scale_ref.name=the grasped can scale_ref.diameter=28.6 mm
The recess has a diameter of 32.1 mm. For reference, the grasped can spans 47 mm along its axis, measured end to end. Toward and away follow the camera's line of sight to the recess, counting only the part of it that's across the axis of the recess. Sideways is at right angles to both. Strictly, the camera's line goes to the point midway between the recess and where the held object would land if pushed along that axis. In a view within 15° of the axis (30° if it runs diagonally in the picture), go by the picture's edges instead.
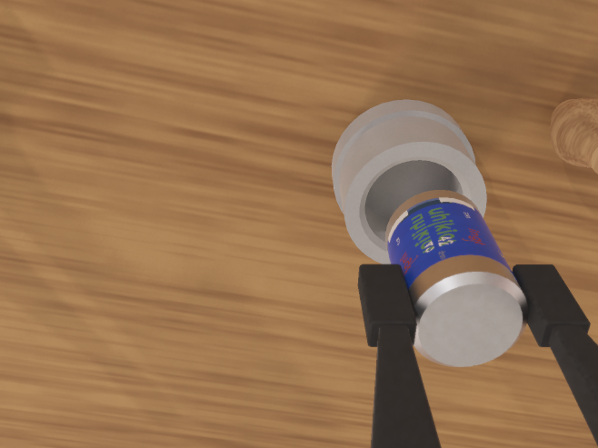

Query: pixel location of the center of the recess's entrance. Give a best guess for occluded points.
[415, 208]
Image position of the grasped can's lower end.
[432, 230]
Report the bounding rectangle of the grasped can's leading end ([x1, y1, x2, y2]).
[391, 193, 474, 265]
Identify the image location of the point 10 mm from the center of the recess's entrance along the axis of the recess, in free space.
[420, 223]
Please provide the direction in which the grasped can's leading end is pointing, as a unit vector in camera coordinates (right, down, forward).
[-0.01, -0.54, 0.84]
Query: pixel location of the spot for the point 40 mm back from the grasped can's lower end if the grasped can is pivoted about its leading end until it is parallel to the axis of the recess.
[463, 310]
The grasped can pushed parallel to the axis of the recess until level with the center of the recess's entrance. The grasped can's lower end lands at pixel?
[420, 199]
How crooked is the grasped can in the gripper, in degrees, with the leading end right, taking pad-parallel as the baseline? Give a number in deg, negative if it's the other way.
0
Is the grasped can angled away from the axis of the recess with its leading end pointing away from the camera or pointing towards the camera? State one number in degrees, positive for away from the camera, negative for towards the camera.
0
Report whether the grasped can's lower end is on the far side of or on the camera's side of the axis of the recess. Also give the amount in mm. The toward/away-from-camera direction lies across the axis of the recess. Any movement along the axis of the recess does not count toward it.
Camera's side, 2.3 mm
